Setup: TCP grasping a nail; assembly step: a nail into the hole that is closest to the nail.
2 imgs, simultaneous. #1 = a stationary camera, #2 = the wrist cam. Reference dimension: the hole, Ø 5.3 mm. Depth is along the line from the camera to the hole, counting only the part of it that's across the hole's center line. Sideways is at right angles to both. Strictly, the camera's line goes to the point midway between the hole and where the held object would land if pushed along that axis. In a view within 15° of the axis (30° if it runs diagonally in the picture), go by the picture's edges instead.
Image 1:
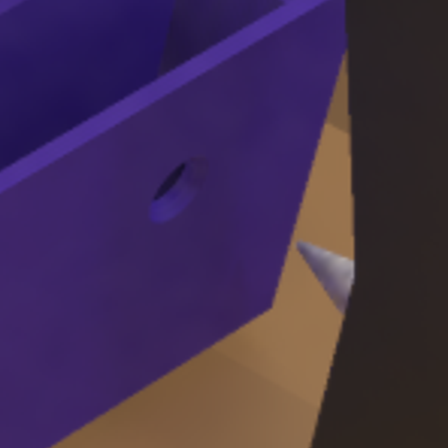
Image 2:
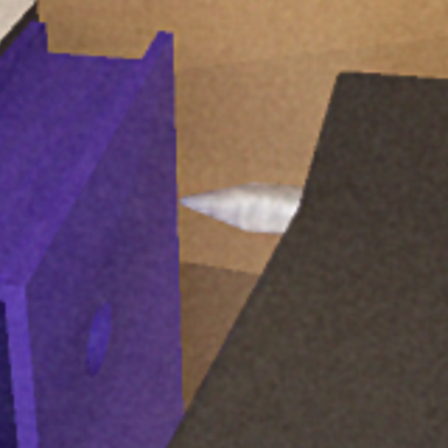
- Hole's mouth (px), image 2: (99, 338)
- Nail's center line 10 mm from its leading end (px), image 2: (274, 208)
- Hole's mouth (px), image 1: (179, 189)
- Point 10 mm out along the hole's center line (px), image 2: (195, 346)
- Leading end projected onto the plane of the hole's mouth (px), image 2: (122, 195)
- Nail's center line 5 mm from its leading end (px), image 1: (338, 275)
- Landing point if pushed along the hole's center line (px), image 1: (247, 202)
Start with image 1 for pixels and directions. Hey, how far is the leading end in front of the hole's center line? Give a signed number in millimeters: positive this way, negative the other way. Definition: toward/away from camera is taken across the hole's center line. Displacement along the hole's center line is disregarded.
-13.5
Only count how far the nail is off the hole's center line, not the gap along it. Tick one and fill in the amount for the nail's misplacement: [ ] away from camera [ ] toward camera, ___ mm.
Away from camera, 13.5 mm
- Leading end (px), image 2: (181, 200)
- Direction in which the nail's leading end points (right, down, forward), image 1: [-0.62, -0.62, 0.48]
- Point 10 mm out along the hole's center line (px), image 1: (259, 254)
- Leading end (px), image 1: (298, 243)
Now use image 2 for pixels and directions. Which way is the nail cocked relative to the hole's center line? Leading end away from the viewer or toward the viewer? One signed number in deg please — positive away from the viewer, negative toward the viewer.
0
